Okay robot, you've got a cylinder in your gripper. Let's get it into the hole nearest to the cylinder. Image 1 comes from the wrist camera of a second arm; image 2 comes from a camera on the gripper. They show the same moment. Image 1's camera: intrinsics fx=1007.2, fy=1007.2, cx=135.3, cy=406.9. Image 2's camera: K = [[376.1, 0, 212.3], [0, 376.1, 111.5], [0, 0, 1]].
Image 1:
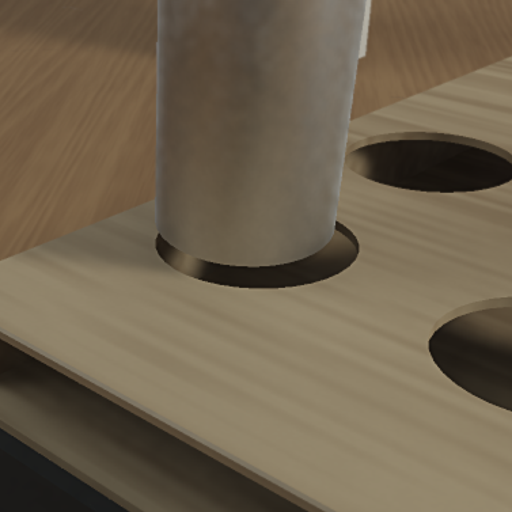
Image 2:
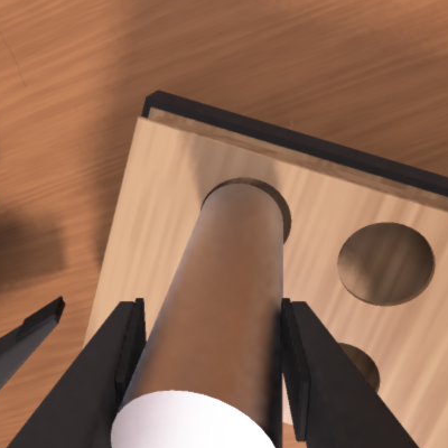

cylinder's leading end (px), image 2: (241, 221)
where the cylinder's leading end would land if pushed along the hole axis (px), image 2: (241, 216)
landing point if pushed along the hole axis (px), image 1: (243, 243)
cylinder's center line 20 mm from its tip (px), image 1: (253, 96)
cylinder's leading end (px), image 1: (244, 220)
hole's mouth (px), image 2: (244, 220)
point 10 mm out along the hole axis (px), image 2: (243, 235)
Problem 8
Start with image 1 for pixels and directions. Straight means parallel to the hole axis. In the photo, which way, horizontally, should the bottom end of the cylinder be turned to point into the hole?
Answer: Right
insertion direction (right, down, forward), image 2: [0.11, -0.20, 0.97]
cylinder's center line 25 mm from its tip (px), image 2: (231, 269)
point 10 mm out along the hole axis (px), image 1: (259, 182)
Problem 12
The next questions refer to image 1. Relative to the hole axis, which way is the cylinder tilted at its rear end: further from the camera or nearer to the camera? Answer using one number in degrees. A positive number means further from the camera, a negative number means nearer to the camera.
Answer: -5
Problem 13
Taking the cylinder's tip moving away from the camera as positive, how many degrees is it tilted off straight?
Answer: 5°
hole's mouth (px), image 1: (256, 242)
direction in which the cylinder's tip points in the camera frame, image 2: [0.18, -0.26, 0.95]
